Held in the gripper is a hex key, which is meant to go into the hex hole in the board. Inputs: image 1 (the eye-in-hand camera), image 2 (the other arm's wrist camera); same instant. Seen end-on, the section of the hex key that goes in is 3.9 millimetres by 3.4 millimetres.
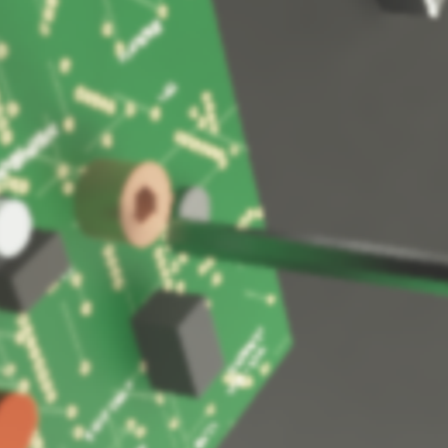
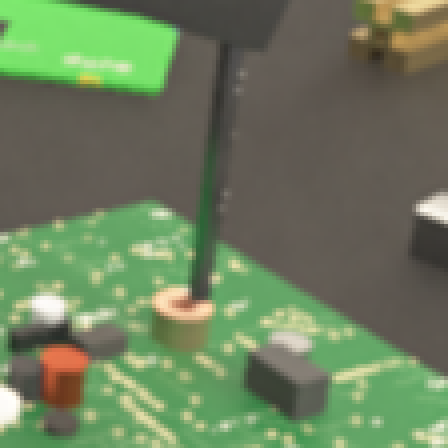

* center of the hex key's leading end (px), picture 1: (173, 234)
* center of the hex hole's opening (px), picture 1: (146, 204)
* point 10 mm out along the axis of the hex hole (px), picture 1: (232, 216)
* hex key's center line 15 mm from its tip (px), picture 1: (304, 254)
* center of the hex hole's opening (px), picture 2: (183, 304)
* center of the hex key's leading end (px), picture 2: (198, 299)
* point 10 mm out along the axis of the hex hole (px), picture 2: (190, 244)
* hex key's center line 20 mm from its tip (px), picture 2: (214, 175)
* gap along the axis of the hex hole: 2 mm
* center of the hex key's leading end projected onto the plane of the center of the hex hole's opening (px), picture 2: (196, 314)
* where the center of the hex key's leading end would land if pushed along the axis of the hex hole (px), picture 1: (152, 231)

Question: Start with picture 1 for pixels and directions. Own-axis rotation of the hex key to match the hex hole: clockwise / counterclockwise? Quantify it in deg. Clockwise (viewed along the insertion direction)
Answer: Can't tell exactly from this view: probably between 8 deg counterclockwise and 42 deg counterclockwise. A closer look or another angle would help.

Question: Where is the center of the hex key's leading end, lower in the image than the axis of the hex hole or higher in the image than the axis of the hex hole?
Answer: lower

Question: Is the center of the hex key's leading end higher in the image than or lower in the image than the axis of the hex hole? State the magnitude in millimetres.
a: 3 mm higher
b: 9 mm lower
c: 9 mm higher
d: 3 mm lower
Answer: d

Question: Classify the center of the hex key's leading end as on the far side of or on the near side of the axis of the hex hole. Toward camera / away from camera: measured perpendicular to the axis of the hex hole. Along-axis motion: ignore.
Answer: far side

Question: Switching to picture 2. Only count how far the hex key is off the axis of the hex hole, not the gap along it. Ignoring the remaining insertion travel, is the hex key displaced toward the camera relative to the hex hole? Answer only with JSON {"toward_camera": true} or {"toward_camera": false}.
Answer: {"toward_camera": true}

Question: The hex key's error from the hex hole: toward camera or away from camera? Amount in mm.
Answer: Toward camera, 2 mm.
